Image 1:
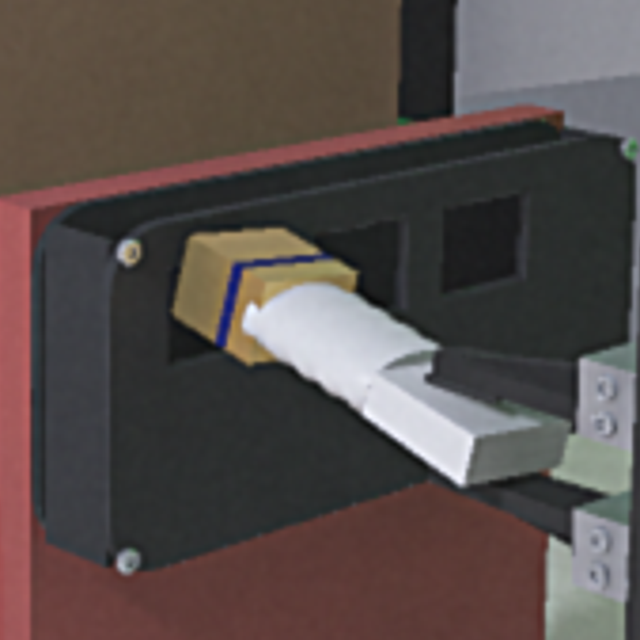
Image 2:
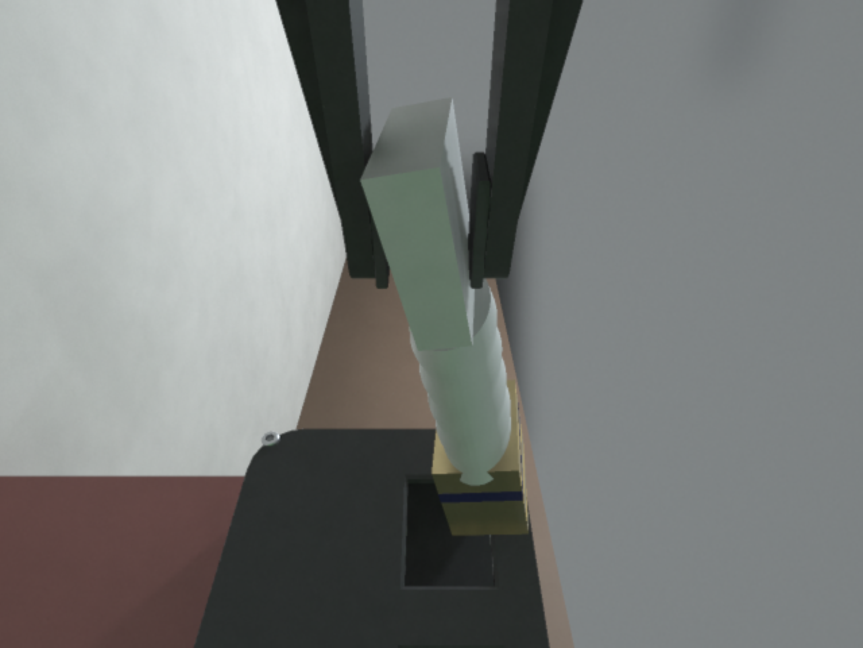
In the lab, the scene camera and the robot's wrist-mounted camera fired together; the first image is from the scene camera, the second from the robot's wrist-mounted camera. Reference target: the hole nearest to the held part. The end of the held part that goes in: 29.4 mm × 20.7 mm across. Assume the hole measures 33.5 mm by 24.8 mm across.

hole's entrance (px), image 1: (222, 306)
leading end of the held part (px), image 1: (225, 269)
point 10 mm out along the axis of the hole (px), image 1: (248, 314)
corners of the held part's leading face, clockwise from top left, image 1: (189, 235), (276, 228), (259, 301), (172, 310)
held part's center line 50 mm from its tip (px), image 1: (357, 351)
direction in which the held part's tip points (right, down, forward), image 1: [-0.71, -0.35, 0.62]
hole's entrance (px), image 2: (448, 526)
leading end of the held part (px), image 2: (490, 490)
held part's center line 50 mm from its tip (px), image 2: (463, 368)
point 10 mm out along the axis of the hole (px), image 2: (448, 509)
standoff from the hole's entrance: 8.7 mm
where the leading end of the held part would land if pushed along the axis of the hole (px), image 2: (488, 505)
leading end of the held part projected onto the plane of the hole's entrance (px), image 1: (201, 262)

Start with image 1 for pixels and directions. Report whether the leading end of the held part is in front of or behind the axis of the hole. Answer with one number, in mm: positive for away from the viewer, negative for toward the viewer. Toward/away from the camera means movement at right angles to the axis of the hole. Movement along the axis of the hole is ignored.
-11.1

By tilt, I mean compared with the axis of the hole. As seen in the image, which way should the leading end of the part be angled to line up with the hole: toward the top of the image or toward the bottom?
bottom

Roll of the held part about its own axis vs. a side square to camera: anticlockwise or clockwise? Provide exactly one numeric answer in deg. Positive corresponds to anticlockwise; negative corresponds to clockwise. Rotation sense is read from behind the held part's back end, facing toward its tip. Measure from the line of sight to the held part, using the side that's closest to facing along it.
28

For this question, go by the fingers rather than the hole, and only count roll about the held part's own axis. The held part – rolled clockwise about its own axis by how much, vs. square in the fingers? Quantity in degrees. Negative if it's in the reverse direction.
5

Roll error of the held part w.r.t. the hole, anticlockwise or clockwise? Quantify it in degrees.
clockwise, 5°

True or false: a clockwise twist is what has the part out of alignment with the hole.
True
